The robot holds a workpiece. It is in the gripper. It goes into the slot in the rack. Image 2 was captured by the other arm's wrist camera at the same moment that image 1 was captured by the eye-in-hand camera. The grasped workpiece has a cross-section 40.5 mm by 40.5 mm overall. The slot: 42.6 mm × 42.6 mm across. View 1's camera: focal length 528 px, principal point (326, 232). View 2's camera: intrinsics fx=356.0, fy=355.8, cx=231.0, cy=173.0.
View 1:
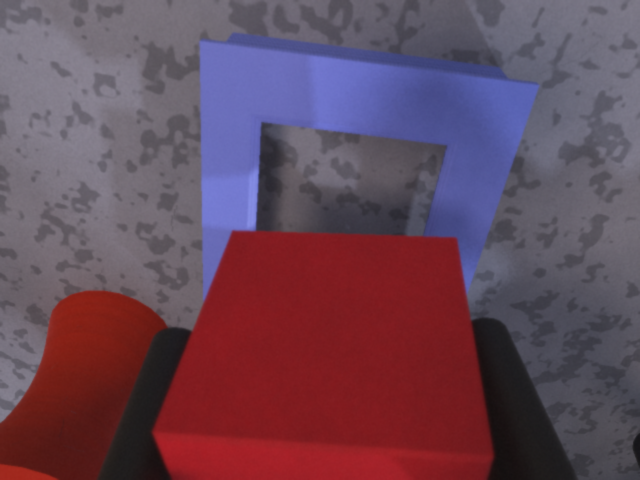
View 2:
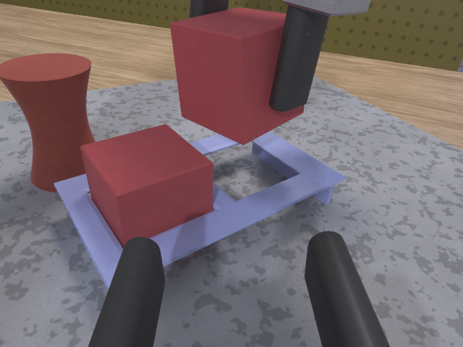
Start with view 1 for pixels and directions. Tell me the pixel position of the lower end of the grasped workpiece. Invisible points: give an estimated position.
(343, 311)

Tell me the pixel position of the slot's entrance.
(342, 215)

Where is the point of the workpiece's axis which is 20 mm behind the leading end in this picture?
(336, 393)

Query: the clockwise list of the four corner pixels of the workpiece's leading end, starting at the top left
(236, 230), (452, 237), (433, 377), (259, 368)

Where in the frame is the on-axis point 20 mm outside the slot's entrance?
(341, 264)

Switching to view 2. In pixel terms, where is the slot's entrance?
(243, 164)

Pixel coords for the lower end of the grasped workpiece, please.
(242, 115)

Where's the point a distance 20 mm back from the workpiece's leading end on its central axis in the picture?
(241, 74)

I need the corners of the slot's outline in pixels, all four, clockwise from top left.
(188, 157), (250, 137), (301, 171), (235, 199)

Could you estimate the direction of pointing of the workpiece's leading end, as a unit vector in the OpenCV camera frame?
[0.04, 0.82, 0.57]

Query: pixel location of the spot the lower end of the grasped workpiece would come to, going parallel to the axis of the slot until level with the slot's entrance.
(238, 168)

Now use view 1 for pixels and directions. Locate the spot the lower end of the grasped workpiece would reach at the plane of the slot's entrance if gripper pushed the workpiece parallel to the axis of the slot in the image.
(344, 231)

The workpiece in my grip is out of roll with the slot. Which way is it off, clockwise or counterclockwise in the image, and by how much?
Counterclockwise, by 8°.

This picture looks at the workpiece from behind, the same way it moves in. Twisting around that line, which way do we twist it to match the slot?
Clockwise.

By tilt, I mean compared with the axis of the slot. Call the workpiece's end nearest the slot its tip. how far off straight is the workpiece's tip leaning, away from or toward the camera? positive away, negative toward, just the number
-4°

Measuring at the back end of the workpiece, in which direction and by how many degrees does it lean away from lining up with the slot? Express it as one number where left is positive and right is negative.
+3°

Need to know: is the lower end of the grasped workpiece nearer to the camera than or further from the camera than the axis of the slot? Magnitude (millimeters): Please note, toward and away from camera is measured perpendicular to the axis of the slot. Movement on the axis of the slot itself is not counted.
Further, 4.6 mm

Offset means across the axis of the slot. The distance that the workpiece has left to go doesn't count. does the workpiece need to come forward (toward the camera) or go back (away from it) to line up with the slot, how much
forward, 4.6 mm

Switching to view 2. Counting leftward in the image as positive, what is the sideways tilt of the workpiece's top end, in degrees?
5°
